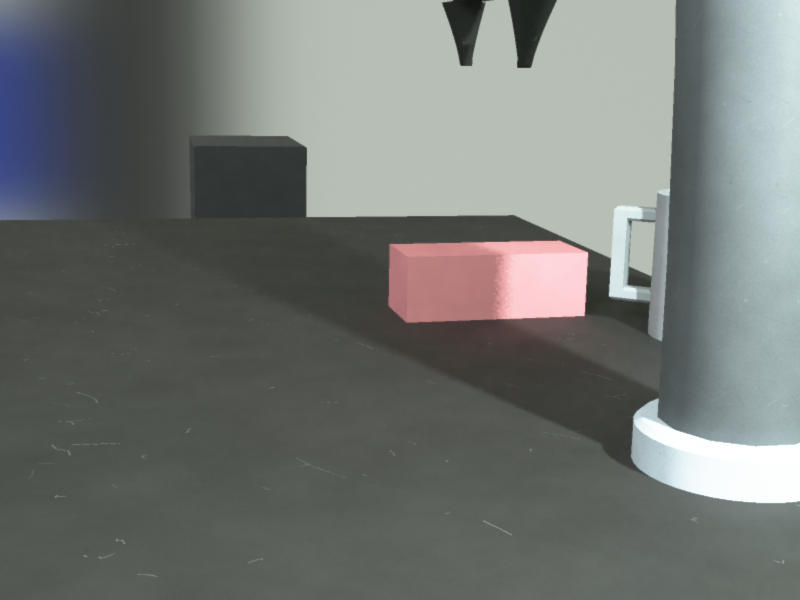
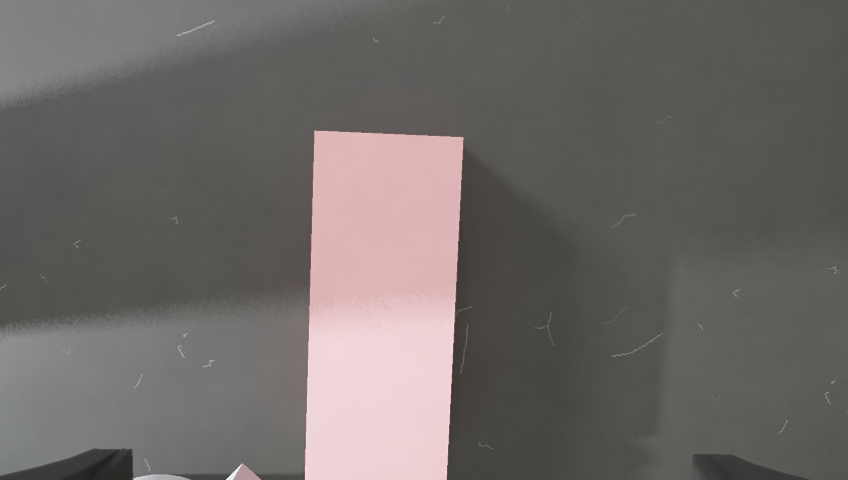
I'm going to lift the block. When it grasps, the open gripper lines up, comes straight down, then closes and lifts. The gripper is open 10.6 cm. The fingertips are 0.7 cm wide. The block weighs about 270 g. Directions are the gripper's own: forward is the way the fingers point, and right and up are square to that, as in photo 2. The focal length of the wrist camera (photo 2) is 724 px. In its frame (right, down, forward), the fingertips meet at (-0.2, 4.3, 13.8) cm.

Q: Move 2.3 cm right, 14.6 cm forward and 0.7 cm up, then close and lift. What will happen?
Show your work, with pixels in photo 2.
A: Open fingertips: (338, 294) and (610, 297)
Their height above the table: 2.3 cm
Way in: a finger hits the block at (327, 313).
Answer: A finger hits the block on the way in.
